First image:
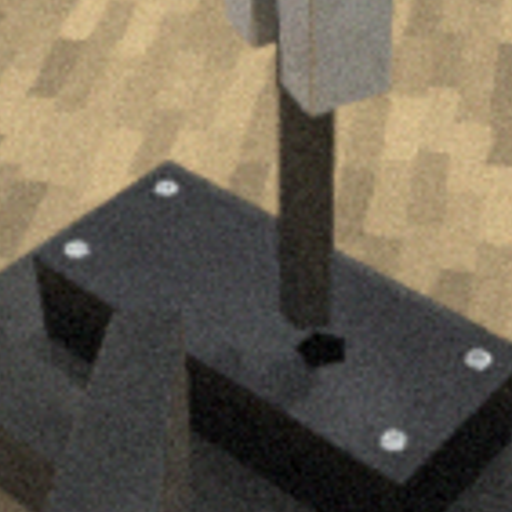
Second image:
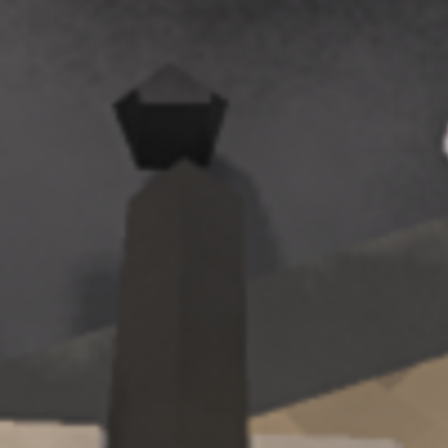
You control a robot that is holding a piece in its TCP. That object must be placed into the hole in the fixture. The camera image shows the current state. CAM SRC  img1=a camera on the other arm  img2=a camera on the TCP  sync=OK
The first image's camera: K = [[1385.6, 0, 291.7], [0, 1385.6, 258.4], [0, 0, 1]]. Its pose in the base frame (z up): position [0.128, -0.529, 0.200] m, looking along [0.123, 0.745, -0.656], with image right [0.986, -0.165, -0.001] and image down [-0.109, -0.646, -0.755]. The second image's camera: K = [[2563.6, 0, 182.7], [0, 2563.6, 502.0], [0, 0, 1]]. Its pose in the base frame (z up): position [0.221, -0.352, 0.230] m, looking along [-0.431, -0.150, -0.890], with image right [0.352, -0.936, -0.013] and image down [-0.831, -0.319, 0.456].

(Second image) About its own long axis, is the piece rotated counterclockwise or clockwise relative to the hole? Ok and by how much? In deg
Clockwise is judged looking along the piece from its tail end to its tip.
0°
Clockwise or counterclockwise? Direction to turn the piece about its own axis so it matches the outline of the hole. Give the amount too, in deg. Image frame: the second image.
0°
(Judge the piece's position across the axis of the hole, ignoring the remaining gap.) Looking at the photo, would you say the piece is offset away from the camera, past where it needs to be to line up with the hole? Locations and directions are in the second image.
Yes
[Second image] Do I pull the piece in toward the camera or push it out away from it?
Pull it in toward the camera, 3.5 mm.
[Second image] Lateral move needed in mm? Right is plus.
-1.4 mm
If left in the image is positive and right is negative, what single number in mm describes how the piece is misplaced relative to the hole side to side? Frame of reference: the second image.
-1.4 mm
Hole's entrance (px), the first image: (322, 349)
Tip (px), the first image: (307, 314)
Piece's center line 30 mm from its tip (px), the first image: (308, 161)
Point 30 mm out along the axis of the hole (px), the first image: (324, 206)
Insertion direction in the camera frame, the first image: [0.00, 0.76, 0.66]
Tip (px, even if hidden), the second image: (186, 213)
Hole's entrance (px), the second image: (171, 121)
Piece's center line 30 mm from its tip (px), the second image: (180, 380)
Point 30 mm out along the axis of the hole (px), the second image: (163, 267)
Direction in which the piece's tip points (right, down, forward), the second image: [0.01, -0.46, 0.89]
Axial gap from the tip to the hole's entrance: 10.5 mm
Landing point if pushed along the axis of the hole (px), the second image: (187, 165)
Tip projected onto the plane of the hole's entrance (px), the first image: (307, 362)
